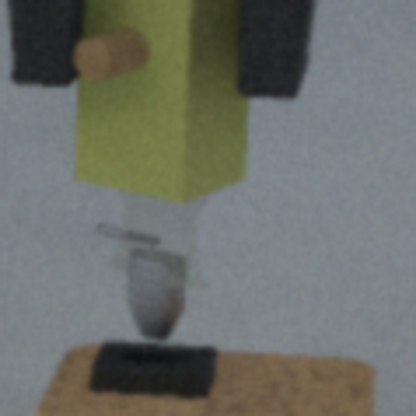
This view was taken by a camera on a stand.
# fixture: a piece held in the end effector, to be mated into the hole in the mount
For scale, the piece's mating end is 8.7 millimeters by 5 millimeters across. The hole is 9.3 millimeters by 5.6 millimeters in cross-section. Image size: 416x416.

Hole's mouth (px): (155, 356)
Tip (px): (154, 336)
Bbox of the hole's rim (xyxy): [121, 349, 188, 363]
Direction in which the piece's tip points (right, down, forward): [-0.06, 0.98, 0.21]
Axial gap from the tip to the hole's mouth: 1.8 mm
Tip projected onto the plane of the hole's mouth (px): (154, 348)
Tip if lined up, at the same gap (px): (155, 344)
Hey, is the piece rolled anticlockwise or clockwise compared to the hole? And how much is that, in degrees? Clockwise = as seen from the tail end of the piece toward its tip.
Clockwise, 28 degrees
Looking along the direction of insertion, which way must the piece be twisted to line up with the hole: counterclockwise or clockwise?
counterclockwise
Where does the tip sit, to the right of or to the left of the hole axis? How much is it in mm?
Left, 0.1 mm
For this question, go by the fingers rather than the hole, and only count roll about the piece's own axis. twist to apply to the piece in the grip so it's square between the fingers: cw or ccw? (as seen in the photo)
ccw
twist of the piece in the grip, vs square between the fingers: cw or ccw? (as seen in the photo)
cw
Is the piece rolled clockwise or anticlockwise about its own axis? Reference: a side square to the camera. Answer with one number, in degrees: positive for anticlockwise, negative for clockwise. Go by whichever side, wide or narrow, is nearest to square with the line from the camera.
-34
